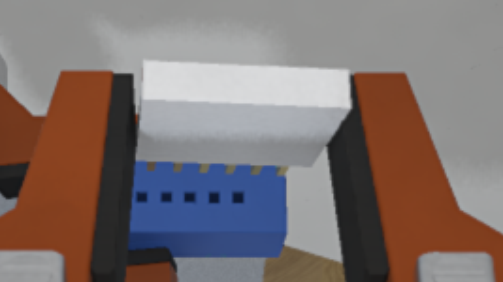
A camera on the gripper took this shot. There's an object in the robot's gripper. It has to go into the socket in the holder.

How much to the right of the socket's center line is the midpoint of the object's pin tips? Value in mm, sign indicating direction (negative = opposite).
5.4
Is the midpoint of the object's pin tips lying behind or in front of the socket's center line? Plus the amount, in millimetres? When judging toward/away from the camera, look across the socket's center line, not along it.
Behind, 0.3 mm
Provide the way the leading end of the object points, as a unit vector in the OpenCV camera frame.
[-0.11, 0.39, 0.91]
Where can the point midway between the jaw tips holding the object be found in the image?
[232, 106]
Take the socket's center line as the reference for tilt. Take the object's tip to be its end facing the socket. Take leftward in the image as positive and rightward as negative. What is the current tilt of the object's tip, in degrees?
6°
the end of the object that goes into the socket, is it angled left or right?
left
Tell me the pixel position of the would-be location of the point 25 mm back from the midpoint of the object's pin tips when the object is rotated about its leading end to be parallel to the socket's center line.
[219, 98]
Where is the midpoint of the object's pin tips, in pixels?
[215, 169]
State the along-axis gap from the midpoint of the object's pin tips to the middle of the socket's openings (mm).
11.4 mm
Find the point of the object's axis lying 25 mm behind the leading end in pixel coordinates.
[241, 100]
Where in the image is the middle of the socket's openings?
[177, 197]
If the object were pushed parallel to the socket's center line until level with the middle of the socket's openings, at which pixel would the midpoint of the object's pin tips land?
[214, 194]
